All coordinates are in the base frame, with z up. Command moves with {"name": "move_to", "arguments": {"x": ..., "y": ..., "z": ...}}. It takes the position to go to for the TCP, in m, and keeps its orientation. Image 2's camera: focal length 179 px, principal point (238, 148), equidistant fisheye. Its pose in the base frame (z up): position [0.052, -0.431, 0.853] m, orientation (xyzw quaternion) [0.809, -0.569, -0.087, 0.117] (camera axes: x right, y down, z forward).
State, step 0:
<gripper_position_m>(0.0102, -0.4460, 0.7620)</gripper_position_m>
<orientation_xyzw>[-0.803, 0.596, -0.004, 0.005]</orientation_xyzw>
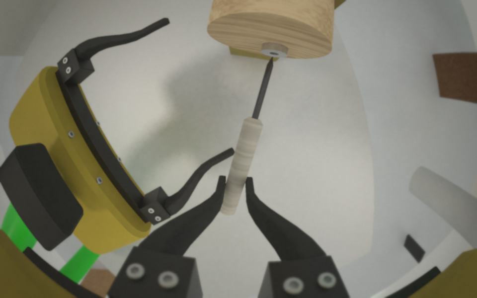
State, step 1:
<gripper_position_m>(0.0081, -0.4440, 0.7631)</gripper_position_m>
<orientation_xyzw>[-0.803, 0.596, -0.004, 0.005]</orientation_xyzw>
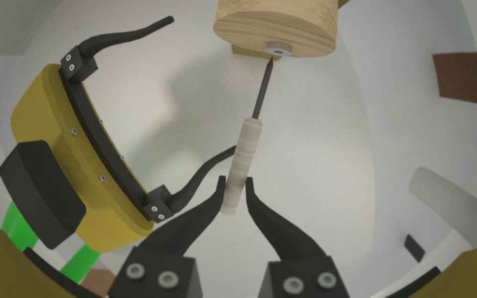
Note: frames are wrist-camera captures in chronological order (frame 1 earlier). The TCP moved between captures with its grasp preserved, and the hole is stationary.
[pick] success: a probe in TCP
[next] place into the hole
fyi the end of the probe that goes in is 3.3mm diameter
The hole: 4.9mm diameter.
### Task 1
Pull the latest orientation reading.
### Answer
[-0.803, 0.596, -0.004, 0.005]
